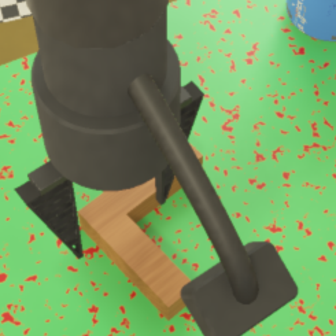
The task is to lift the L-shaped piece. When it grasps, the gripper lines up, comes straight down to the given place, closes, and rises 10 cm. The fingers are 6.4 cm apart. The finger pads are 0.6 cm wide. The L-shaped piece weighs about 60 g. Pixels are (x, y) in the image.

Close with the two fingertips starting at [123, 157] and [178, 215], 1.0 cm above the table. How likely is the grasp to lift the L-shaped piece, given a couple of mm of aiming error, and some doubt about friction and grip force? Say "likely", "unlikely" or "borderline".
likely
